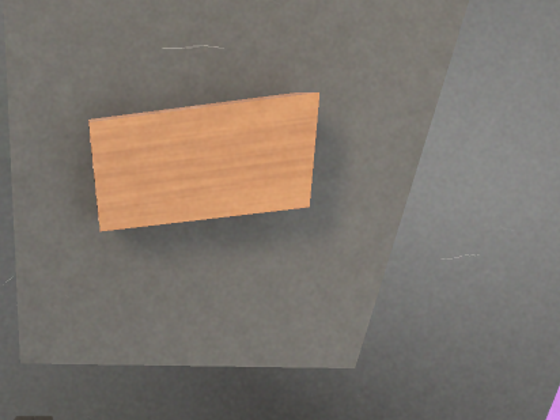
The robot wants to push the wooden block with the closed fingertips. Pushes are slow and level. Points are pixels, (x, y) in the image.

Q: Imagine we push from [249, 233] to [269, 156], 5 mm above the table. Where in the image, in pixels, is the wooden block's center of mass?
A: [197, 162]

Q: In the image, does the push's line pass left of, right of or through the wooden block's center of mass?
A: Right of it

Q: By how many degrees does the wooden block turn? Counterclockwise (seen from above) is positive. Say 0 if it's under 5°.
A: 23
